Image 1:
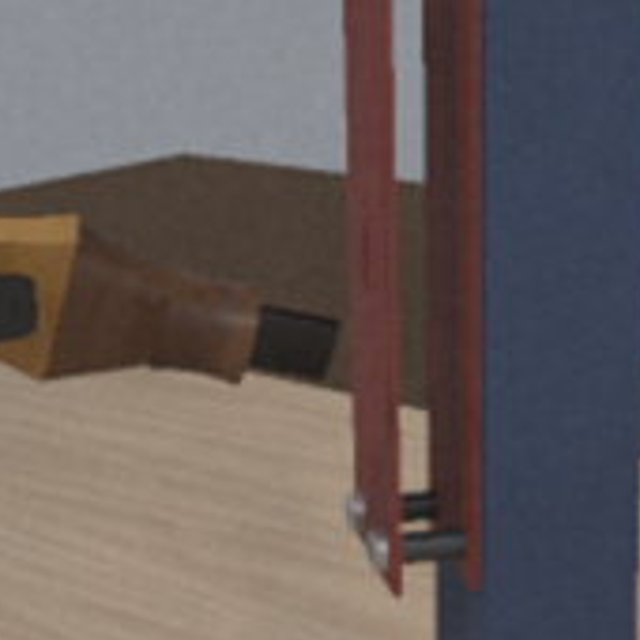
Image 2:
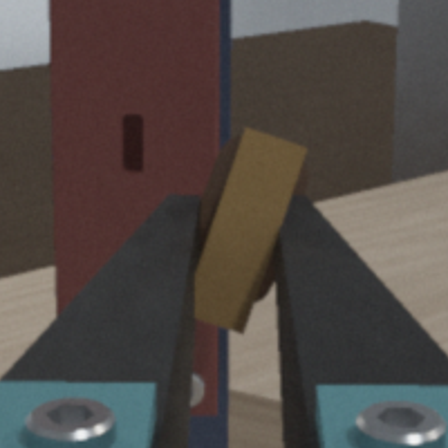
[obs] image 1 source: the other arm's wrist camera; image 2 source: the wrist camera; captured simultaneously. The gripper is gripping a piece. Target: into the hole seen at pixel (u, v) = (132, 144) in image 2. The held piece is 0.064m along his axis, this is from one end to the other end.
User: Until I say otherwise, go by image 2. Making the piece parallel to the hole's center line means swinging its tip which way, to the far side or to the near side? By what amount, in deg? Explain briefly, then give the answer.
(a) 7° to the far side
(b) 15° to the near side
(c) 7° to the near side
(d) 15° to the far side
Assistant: Tip at (245, 209)
50 mm back along its center line: (245, 224)
If it were straight, that would be at (247, 327)
The difference has a component of 97.0 px to the near side
At about 7.59 px/mm, that's 97.0 / 7.59 = 12.8 mm
Its back end leans asin(12.8 / 50) = 15° that way, so its tip points to the far side
So: b
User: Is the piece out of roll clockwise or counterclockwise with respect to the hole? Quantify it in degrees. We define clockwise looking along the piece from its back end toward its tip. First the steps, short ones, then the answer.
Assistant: Across its tip, its midline runs from (238, 206) to (253, 211)
Matched to the hole, that would run from (237, 209) to (253, 209)
So it's rolled about 18° clockwise
So: 18° clockwise
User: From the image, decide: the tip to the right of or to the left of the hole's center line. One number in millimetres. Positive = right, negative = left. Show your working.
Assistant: Tip at (245, 209), hole at (132, 144)
Gap along the axis ≈ 9.1 mm
Pushed straight in, it lands at (245, 192)
Its miss has a component of 118.4 px right
Scale that way ≈ 6.0 px/mm
Offset = 118.4 / 6.0 = 19.7 mm
So: +19.7
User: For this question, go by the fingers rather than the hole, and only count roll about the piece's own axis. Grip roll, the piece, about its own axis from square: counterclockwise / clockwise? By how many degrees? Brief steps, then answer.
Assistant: Across its tip, its midline runs from (238, 206) to (253, 211)
Square in the fingers, that would run from (237, 209) to (253, 209)
So it's rolled about 18° clockwise
So: 18° clockwise
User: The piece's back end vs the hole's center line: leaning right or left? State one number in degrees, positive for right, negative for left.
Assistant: -2
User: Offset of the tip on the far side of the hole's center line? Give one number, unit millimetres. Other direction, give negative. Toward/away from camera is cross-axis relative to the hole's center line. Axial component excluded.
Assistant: +5.8
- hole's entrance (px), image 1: (366, 259)
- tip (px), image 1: (331, 350)
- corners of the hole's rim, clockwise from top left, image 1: (362, 222), (367, 227), (369, 295), (364, 289)
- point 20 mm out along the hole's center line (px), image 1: (232, 267)
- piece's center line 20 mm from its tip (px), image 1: (190, 324)
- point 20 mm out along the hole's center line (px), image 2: (122, 176)
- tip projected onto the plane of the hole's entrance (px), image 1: (395, 345)
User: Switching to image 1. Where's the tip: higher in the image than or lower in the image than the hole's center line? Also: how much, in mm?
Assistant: 12.7 mm lower
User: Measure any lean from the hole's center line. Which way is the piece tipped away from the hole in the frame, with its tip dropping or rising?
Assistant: dropping
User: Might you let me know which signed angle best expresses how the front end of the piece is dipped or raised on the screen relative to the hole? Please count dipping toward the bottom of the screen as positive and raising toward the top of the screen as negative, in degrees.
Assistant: +15°
